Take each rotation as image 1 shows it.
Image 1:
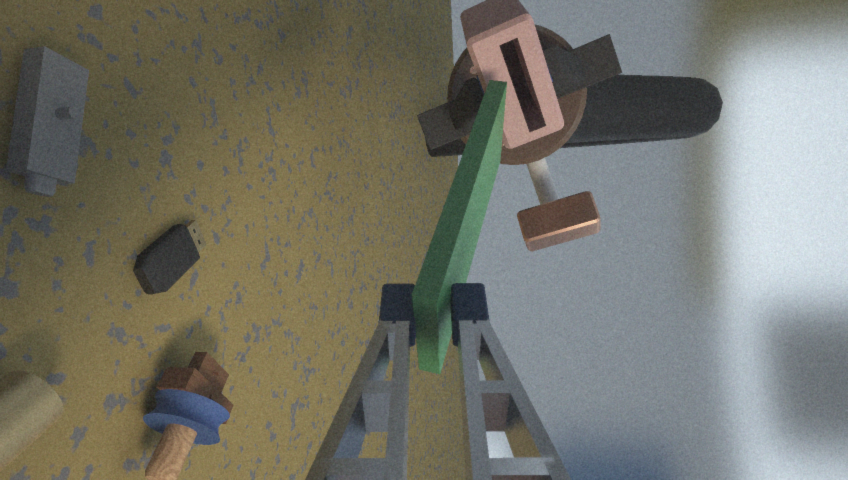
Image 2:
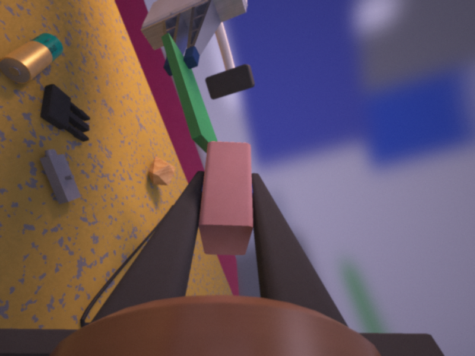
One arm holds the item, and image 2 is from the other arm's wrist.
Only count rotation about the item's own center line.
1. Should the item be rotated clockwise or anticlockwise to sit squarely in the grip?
Clockwise
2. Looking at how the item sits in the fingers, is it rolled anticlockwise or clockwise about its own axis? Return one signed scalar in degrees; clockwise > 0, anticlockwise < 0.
-2
